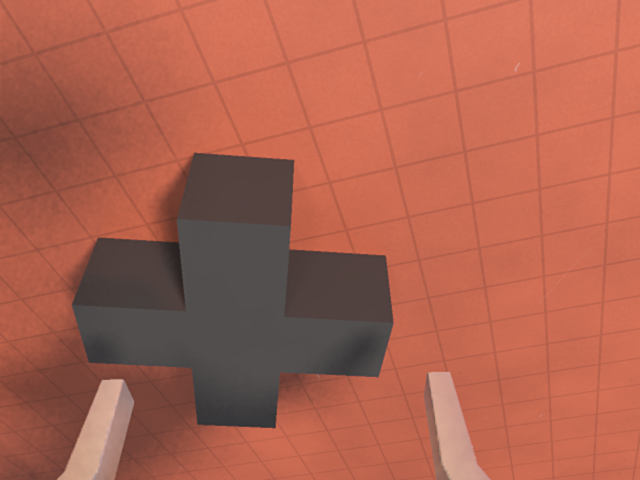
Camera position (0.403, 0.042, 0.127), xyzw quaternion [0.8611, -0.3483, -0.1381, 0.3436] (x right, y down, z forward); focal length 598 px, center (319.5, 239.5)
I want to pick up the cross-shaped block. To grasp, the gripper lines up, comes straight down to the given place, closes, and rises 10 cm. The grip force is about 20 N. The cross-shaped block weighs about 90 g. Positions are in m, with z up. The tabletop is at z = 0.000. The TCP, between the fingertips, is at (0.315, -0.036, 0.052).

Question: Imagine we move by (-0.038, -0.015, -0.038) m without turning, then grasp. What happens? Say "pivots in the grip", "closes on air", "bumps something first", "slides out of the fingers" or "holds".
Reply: bumps something first
